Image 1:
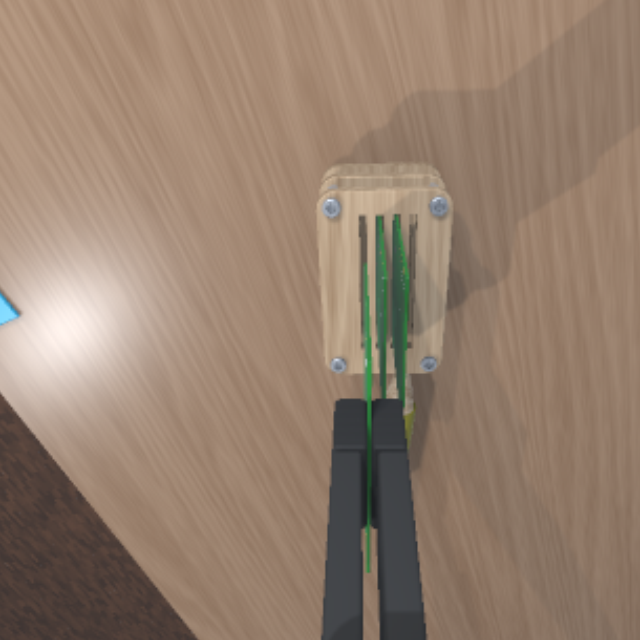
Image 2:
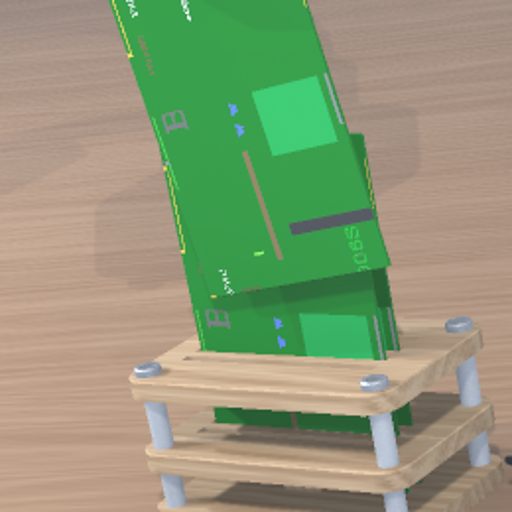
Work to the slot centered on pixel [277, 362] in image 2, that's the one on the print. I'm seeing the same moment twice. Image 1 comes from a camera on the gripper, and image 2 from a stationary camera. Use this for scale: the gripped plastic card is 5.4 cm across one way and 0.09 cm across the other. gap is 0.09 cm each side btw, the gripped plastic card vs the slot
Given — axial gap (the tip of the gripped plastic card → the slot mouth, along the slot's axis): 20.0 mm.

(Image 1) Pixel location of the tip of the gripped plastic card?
(365, 337)
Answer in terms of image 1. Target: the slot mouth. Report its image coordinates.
(363, 286)
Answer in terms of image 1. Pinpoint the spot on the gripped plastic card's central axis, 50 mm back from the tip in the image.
(367, 400)
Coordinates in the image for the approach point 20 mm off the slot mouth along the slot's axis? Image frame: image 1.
(364, 311)
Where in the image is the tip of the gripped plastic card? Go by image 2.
(298, 282)
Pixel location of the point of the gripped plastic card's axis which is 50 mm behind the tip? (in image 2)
(229, 73)
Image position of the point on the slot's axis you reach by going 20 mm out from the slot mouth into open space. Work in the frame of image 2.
(261, 282)
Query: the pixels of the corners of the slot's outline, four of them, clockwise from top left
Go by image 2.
(181, 359), (188, 355), (377, 365), (371, 369)
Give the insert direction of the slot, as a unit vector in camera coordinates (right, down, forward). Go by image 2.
[0.18, 0.90, 0.40]
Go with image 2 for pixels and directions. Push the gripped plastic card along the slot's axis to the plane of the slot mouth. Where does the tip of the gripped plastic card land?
(314, 364)
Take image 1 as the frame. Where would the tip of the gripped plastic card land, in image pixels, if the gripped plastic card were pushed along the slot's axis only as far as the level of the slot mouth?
(364, 311)
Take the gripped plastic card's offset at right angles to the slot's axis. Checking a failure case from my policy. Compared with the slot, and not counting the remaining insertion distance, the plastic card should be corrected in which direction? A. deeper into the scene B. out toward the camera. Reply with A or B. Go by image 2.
A
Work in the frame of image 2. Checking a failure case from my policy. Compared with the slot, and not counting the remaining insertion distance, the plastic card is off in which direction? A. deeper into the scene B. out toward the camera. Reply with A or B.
B
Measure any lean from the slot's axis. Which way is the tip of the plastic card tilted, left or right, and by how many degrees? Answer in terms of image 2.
Right, 8 degrees
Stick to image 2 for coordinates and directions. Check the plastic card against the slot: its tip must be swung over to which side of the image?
Left
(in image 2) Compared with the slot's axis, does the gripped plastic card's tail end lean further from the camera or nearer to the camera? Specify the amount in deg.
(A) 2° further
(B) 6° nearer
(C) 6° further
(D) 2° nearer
C
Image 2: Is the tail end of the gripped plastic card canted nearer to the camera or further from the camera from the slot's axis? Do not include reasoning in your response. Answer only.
further
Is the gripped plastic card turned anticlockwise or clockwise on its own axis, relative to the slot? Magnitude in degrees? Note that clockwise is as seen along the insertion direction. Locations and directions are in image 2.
clockwise, 1°
